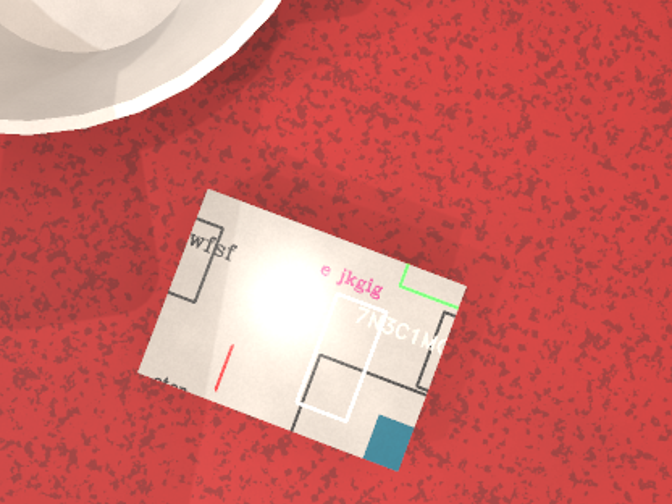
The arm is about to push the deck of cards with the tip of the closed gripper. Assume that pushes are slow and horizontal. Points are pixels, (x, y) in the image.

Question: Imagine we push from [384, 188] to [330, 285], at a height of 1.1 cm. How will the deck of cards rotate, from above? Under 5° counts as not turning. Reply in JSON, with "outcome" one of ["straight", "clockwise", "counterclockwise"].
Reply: {"outcome": "straight"}
